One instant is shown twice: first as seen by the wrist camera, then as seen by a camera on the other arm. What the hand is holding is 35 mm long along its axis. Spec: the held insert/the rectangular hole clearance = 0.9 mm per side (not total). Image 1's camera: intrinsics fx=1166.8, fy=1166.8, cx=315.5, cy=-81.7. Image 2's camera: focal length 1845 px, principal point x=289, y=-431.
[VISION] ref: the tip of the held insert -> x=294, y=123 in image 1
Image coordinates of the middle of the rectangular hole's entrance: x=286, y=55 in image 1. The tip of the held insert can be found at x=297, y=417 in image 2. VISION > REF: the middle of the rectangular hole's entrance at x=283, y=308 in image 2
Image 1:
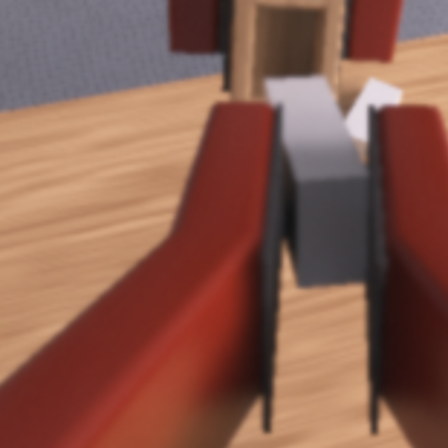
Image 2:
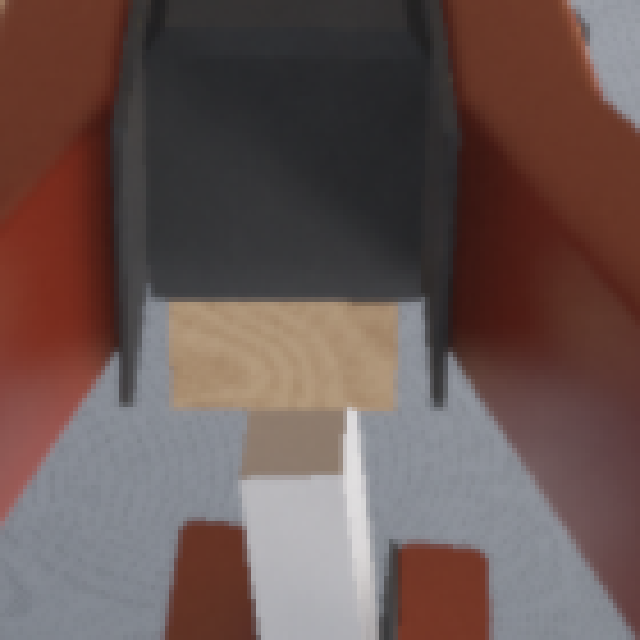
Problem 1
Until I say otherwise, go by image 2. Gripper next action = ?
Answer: Tilt the held insert's rear end 6 degrees left and 5 degrees away from the camera, pivoting on its tip. Turn it 3 degrees clockwise, as seen from its rear end. Shift the held insert 1.3 mm left and 4.1 mm toward the camera. Then guide it straight in.
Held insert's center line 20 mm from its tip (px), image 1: x=315, y=181
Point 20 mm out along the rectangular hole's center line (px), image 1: x=288, y=111
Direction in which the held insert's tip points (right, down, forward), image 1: [-0.16, -0.23, 0.96]
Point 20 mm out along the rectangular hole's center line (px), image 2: x=282, y=488
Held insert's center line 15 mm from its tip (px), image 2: x=312, y=554
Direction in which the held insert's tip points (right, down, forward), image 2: [-0.10, -0.96, -0.25]
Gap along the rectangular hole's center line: 16.0 mm
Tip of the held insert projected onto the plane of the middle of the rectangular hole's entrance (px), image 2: x=298, y=275
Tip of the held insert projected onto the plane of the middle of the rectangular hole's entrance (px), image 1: x=292, y=78
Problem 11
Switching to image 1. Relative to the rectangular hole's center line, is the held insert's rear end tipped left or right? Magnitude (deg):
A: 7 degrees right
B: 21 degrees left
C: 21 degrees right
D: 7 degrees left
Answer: A
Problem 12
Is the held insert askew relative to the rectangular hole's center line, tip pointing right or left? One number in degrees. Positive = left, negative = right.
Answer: 7
